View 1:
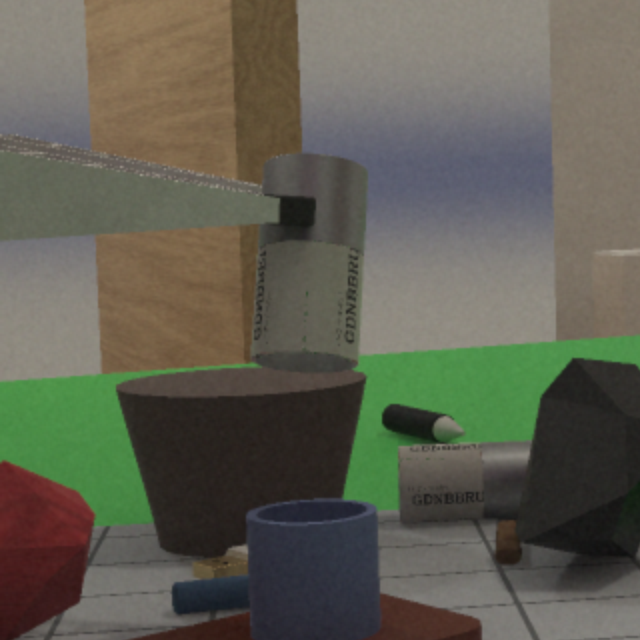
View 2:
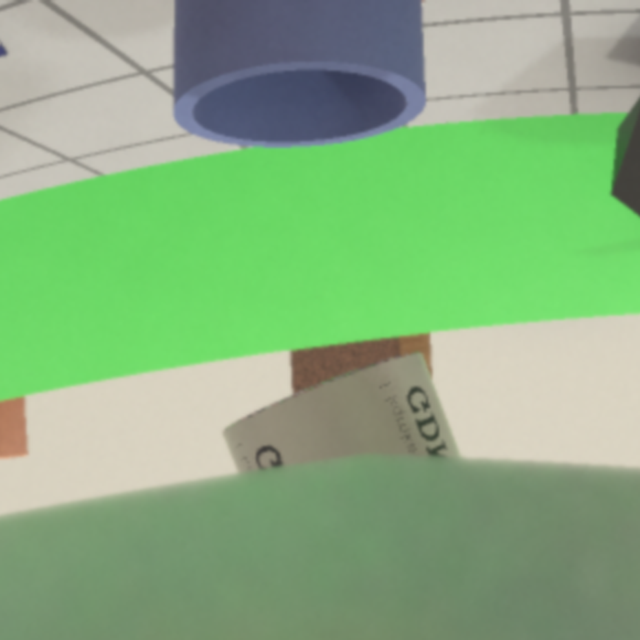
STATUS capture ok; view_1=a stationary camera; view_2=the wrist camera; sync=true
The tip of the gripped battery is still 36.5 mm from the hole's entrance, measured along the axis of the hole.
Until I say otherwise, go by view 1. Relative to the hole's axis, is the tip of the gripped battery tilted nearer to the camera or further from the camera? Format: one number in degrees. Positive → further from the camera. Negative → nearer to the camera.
-17
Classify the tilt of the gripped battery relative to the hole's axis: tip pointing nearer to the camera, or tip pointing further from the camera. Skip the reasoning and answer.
Nearer
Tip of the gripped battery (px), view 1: (304, 363)
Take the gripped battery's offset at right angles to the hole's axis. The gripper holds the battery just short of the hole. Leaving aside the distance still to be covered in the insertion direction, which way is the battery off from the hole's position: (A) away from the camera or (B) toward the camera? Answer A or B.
A
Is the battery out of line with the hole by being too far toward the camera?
No
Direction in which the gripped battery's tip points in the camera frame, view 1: [-0.01, 0.97, -0.23]
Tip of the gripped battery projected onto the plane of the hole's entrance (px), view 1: (310, 510)
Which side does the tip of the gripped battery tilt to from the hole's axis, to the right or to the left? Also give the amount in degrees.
Left, 5°
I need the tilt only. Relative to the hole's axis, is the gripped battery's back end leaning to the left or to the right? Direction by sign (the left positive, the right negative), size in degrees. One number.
-5
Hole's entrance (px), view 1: (312, 511)
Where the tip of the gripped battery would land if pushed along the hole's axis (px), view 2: (309, 106)
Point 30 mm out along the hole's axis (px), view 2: (307, 338)
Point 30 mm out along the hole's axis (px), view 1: (307, 390)
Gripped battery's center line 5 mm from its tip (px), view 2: (335, 427)
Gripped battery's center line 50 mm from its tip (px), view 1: (316, 168)
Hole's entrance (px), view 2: (299, 109)
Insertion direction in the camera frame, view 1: [0.02, 1.00, 0.09]
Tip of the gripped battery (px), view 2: (320, 389)
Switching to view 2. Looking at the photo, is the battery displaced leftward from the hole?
No
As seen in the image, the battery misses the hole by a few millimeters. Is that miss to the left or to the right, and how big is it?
To the right, 1.3 mm
